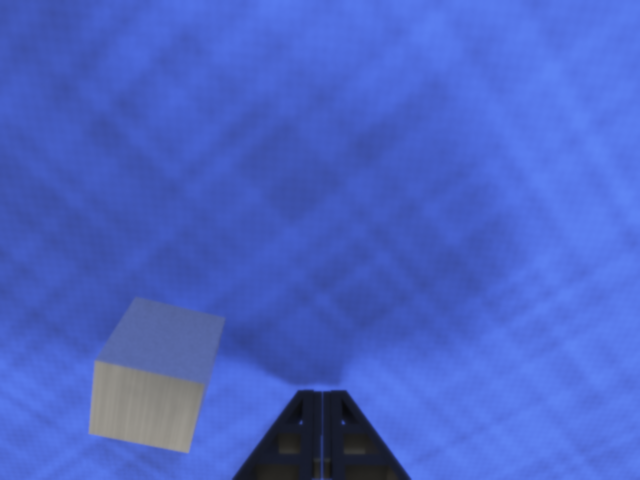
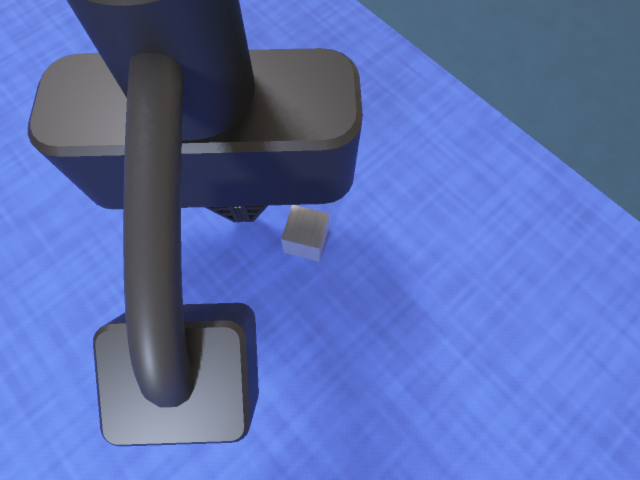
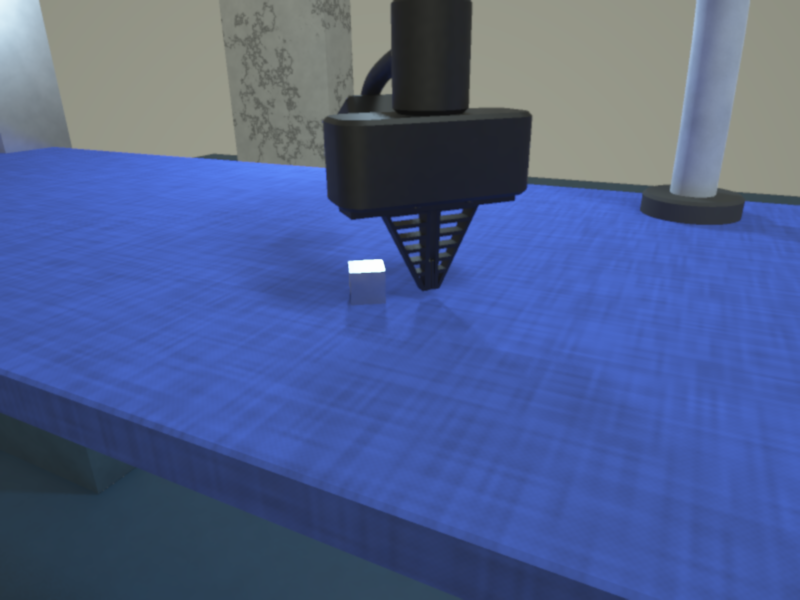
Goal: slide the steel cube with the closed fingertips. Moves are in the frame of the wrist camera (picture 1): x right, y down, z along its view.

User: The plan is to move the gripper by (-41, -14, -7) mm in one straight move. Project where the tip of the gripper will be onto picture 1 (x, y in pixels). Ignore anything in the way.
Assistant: (149, 352)

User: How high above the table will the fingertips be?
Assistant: 6 mm

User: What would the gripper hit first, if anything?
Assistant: The steel cube
